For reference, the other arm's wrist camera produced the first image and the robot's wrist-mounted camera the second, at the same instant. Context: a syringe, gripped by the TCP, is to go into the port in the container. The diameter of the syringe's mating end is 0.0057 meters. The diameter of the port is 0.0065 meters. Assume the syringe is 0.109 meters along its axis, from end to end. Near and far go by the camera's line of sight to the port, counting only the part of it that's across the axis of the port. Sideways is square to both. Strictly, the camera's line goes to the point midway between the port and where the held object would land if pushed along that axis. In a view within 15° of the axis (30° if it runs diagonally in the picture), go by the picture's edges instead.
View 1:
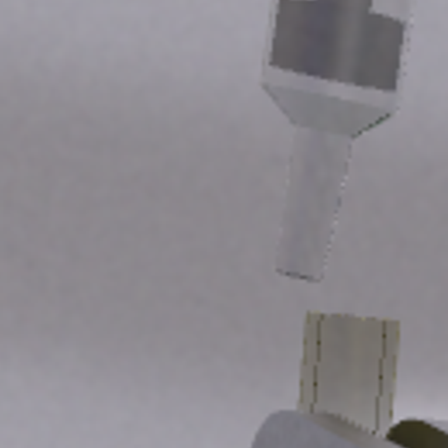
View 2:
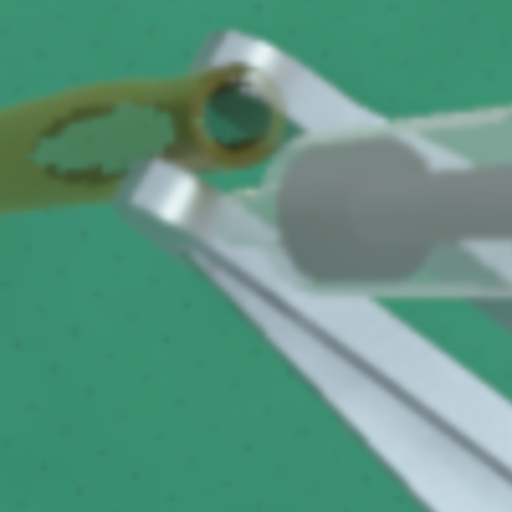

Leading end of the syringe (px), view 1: [297, 276]
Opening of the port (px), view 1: [353, 316]
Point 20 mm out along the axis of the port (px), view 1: [364, 100]
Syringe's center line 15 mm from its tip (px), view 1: [327, 110]
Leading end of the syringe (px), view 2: [236, 219]
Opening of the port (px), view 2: [238, 115]
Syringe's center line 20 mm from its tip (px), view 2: [352, 212]
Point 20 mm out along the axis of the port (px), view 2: [318, 98]
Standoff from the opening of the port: 3 mm
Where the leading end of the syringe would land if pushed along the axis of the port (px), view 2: [224, 220]
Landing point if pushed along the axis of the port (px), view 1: [295, 312]
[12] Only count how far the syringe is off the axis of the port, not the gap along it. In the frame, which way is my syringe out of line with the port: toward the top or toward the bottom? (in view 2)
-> bottom
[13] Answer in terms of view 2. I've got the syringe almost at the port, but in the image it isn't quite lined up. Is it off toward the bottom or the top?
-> bottom
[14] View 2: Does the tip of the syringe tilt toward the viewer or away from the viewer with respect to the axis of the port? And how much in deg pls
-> 9° toward
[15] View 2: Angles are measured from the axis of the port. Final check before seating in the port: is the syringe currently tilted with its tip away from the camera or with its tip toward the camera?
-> It is tilted with its tip 9° toward the camera.
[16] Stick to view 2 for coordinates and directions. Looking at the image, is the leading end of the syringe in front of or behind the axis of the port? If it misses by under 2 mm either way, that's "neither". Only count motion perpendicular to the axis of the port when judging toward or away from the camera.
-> In front
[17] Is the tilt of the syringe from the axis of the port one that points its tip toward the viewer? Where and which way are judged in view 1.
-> No
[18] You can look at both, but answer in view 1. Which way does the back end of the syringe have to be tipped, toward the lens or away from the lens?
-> Away from the lens
